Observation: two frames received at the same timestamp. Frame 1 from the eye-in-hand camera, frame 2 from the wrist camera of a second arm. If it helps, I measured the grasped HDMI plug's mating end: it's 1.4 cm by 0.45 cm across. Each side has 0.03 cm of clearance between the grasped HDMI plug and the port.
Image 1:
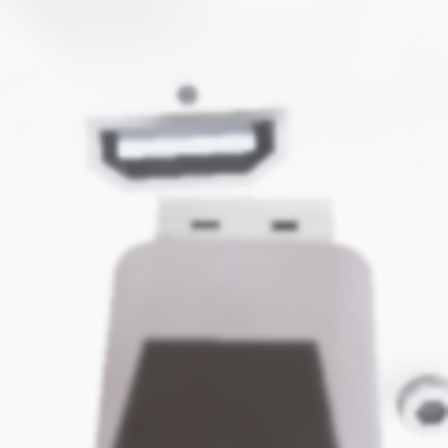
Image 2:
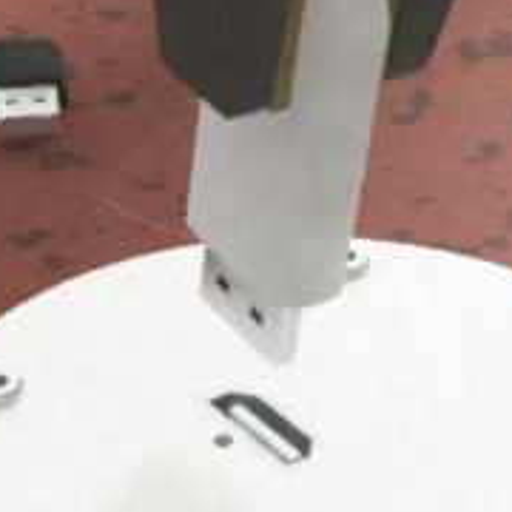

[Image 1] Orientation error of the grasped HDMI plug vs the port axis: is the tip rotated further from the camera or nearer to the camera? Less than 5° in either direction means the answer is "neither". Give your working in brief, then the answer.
Tip at x=245, y=218
10 mm back along its center line: x=243, y=292
If it were straight, that would be at x=260, y=285
The difference has a component of 3.6 px further from the camera
At about 11.07 px/mm, that's 3.6 / 11.07 = 0.3 mm
Its rear end leans asin(0.3 / 10) = 2° that way, so its tip points nearer to the camera
Final answer: neither
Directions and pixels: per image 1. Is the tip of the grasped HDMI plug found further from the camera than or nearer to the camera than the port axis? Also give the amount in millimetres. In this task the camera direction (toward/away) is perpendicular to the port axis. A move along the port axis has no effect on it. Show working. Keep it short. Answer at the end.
Image 1: tip at x=245, y=218, port at x=188, y=150
Image 2: tip at x=252, y=327, port at x=265, y=425
Let g be the gap along the axis, d the offset away from image 1's camera, and s the offset to the right in image 1
s ≈ 3.5 mm
In image 1 it looks 6.1 mm out along the axis: 0.49 g + 0.87 d - 0.02 s = 6.1
In image 2 it looks 10.1 mm out along the axis: 0.82 g + 0.4 d + 0.4 s = 10.1
Solving: g = 9.9 mm, d = 1.5 mm
Final answer: Further, 1.5 mm
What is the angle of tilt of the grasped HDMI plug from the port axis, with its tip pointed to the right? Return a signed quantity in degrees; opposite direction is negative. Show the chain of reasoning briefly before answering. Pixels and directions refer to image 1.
Tip at x=245, y=218
10 mm back along its center line: x=243, y=292
If it were straight, that would be at x=260, y=285
The difference has a component of 17.8 px to the left
At about 13.18 px/mm, that's 17.8 / 13.18 = 1.4 mm
Its rear end leans asin(1.4 / 10) = 8° that way, so its tip points to the right
Final answer: 8
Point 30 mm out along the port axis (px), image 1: x=226, y=352
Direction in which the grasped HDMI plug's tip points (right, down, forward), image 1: [0.01, -0.52, 0.85]
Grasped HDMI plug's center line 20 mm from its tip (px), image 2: x=276, y=166
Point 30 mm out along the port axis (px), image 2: x=266, y=173
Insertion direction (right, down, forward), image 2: [0.01, 0.89, 0.46]
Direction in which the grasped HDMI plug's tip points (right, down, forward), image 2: [-0.11, 0.85, 0.52]
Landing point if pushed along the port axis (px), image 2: x=252, y=406
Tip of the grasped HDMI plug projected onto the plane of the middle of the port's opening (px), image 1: x=232, y=158
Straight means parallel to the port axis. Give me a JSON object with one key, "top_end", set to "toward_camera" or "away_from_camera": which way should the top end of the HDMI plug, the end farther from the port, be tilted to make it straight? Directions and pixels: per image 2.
{"top_end": "away_from_camera"}
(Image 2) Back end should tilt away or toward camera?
away
